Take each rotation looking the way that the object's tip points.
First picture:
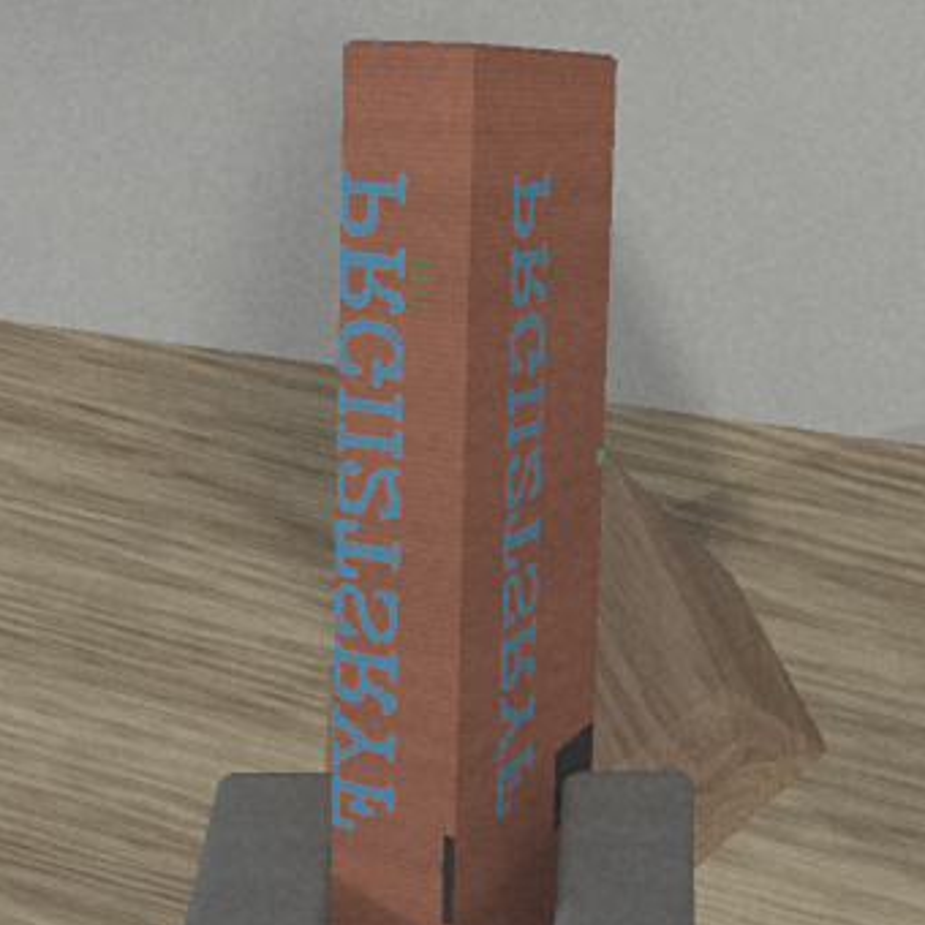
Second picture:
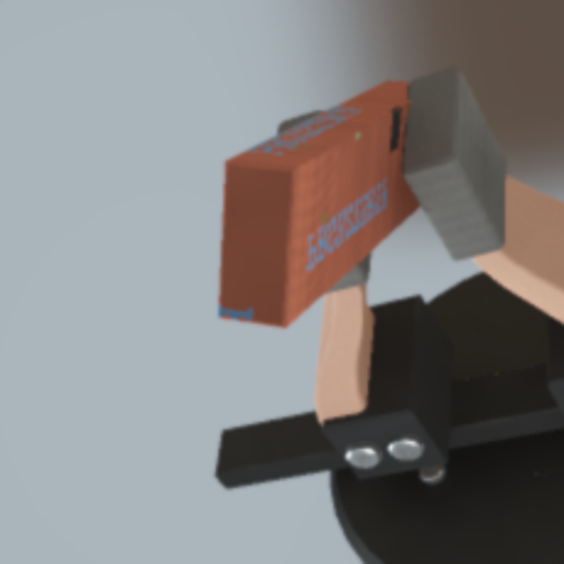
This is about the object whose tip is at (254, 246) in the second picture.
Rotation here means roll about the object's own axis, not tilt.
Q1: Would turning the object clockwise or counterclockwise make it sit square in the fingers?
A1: Clockwise

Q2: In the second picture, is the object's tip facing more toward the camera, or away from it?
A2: Toward

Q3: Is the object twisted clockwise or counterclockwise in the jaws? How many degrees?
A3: Counterclockwise, 22 degrees
